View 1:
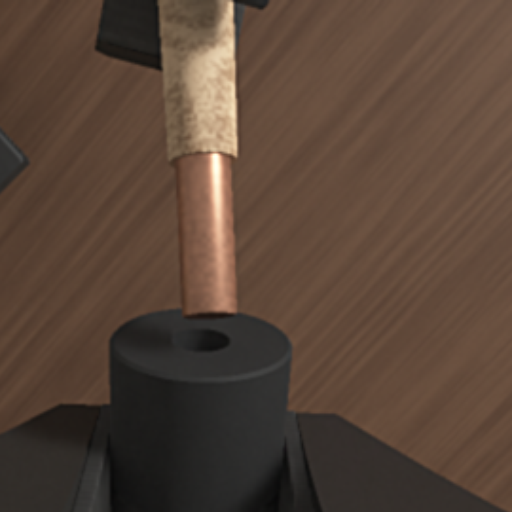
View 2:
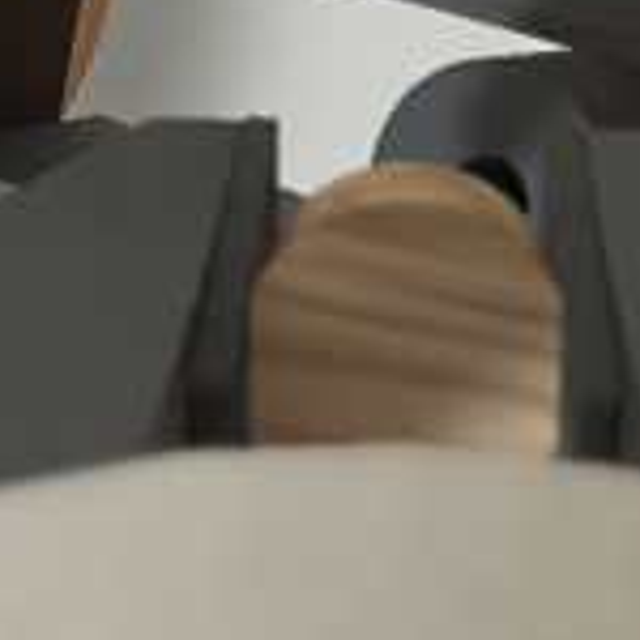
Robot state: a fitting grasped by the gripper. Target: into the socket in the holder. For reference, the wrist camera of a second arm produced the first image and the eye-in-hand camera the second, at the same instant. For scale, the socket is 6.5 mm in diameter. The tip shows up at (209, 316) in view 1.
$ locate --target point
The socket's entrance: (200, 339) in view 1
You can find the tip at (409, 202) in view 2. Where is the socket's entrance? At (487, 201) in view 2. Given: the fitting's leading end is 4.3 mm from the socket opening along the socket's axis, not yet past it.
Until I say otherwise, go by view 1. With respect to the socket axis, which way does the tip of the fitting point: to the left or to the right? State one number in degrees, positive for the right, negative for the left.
5

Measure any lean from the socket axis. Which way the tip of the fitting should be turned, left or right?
It should be turned to the left.

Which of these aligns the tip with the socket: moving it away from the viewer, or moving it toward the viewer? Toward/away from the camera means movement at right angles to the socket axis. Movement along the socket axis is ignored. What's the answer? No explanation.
away

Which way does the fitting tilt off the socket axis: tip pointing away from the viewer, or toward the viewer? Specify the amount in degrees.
toward, 29°

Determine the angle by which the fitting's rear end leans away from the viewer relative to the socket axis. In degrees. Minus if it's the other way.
29
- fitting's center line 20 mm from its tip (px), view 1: (201, 123)
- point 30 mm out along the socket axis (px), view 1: (212, 45)
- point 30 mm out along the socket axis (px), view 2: (247, 251)
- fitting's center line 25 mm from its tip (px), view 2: (407, 266)
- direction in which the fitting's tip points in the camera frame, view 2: [0.05, -0.17, 0.98]
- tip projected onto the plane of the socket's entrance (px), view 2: (439, 196)
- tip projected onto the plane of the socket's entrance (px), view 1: (207, 353)

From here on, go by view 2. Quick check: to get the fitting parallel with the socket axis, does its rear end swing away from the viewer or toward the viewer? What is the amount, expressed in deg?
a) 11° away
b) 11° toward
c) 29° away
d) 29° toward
c

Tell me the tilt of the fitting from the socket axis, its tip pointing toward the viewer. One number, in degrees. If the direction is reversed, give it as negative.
-29
